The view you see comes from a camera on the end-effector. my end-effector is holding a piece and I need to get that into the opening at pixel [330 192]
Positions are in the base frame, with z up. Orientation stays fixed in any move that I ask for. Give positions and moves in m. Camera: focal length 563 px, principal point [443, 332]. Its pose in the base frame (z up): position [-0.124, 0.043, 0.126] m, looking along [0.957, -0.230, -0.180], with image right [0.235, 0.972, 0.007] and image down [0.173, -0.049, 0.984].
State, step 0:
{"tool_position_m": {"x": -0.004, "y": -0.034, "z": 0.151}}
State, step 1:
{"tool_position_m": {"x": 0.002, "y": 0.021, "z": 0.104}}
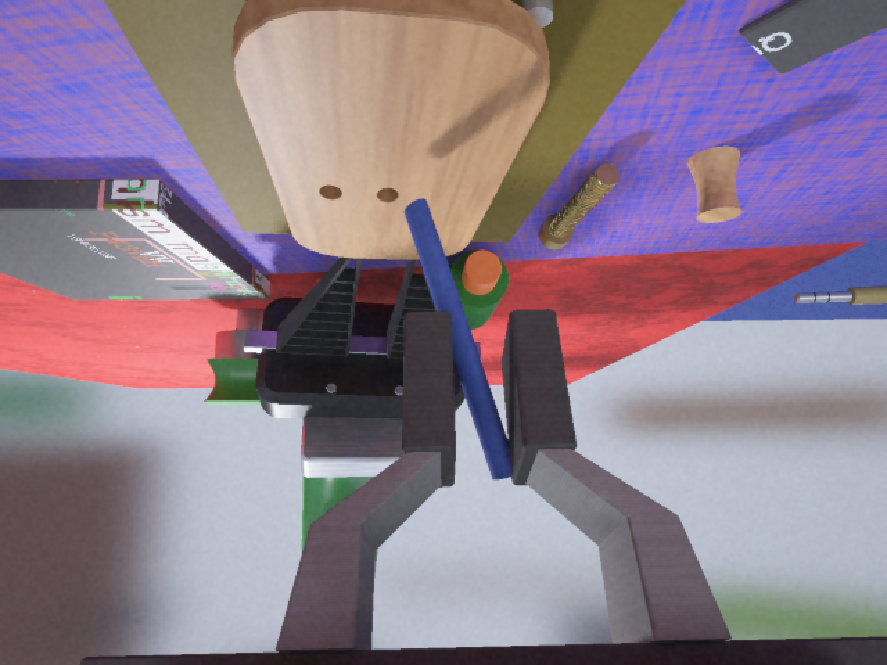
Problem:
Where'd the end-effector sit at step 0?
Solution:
{"x": -0.004, "y": -0.034, "z": 0.151}
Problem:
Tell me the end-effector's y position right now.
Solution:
0.021
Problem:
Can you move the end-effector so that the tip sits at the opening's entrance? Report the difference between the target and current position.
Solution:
{"x": 0.004, "y": -0.024, "z": -0.008}
